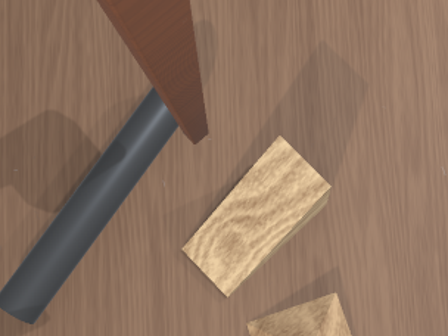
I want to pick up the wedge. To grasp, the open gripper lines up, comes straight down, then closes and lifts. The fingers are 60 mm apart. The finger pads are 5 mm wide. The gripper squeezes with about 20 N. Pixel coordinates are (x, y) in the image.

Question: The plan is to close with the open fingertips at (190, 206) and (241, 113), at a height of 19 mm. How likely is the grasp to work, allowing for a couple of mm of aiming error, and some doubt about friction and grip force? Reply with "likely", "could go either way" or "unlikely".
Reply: unlikely
